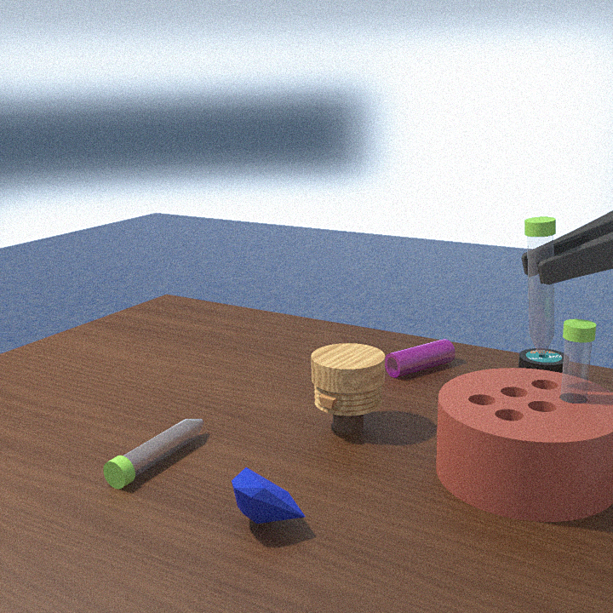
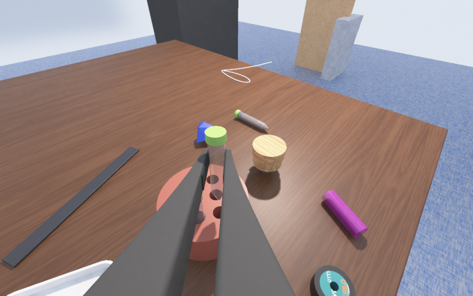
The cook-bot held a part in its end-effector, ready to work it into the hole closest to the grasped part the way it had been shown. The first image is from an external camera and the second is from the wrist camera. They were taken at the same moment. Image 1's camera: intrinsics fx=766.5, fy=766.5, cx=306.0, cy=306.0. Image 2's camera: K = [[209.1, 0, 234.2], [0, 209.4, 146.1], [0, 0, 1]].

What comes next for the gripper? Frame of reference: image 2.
Swing the part's back end 5° toward the viewer, pivoting on its tip. Shift the part 3.0 mm toward the viewer. Then guide it straight in.
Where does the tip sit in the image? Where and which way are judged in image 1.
(542, 353)
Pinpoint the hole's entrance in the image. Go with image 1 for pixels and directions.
(544, 384)
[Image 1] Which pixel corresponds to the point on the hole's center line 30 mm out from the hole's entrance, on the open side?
(548, 333)
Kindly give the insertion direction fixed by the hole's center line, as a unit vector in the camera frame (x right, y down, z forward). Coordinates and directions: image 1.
[0.02, 0.96, 0.29]
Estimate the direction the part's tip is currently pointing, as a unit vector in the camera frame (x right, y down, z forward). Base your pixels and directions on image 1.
[0.10, 0.95, 0.29]
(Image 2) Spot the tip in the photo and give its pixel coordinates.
(218, 198)
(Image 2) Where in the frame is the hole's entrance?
(219, 212)
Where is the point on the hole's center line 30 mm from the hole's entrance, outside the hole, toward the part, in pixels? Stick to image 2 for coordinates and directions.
(218, 194)
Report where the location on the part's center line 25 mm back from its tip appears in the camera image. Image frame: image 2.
(218, 180)
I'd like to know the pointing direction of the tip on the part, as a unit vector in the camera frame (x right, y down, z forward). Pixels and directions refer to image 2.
[-0.01, 0.81, 0.59]
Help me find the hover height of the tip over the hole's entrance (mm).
18.6
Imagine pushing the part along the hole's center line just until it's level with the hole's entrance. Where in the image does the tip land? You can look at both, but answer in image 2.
(219, 209)
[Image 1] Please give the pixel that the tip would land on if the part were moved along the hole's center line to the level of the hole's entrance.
(539, 385)
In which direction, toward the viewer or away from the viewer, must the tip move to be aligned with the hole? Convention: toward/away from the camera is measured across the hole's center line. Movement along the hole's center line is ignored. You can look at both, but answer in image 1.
Away
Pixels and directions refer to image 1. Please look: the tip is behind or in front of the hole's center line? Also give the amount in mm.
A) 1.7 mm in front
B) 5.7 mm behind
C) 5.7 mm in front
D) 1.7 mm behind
A
